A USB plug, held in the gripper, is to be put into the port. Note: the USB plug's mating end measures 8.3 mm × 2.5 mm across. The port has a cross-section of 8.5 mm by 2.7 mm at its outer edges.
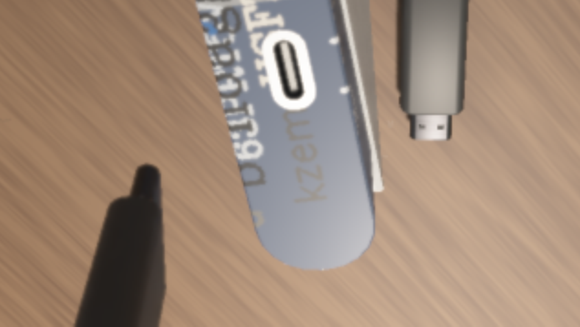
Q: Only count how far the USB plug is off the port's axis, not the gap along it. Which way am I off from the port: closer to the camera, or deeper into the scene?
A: Deeper into the scene.

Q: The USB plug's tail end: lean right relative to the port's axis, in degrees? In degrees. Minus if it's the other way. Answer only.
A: 0.0

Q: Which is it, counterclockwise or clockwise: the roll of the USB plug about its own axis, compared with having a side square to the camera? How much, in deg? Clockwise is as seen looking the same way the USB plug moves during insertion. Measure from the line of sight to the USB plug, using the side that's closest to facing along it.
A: 12.9 degrees counterclockwise

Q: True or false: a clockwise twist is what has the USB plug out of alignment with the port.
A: True

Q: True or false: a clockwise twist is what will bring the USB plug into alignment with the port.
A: False
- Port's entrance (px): x=288, y=70
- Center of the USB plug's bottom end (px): x=149, y=196
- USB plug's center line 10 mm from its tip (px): x=132, y=270
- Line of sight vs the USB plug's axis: 40.5 degrees
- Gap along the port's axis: 23.7 mm
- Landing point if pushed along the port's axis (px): x=180, y=65
